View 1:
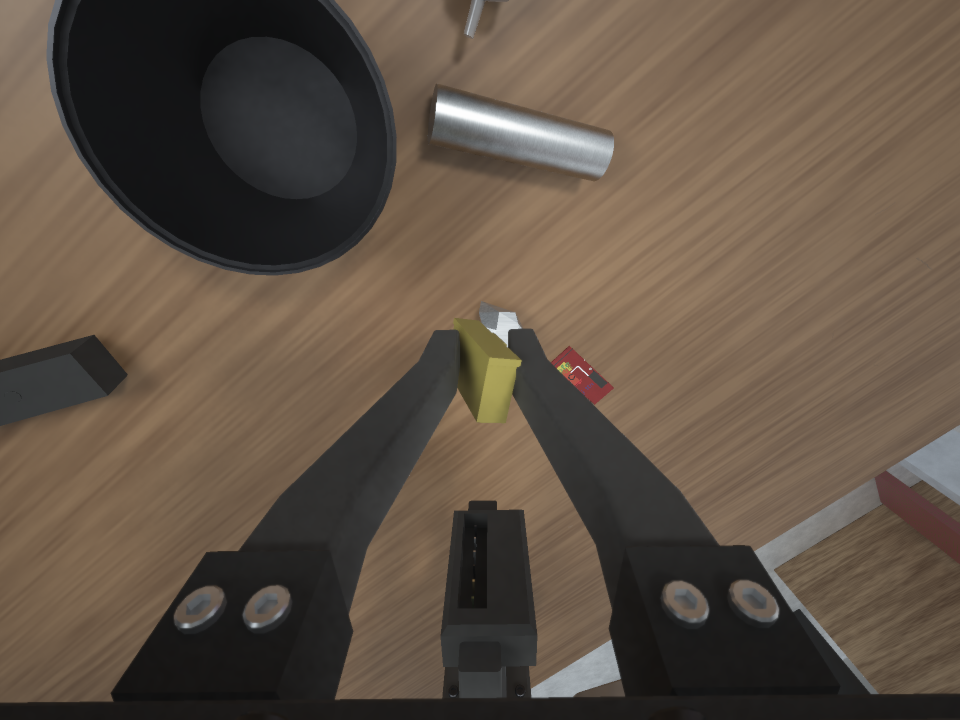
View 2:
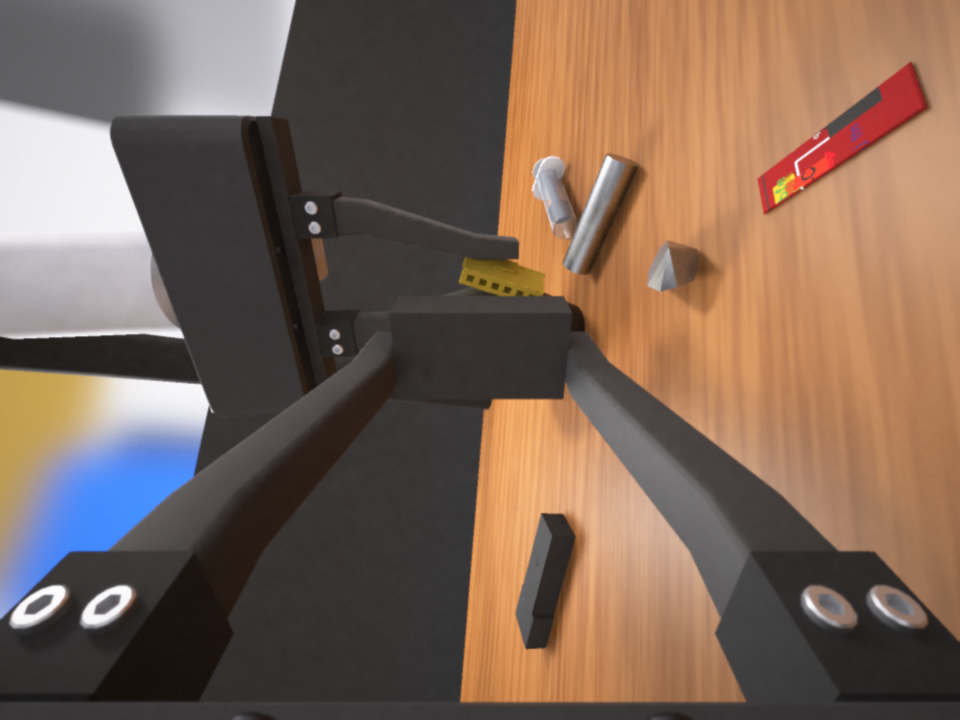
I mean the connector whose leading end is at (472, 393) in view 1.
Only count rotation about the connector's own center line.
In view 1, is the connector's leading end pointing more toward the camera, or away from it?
Away
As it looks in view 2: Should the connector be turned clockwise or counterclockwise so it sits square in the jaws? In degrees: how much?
Counterclockwise, 18°
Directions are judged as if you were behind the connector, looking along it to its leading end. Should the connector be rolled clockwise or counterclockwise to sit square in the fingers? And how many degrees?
Clockwise, 18°
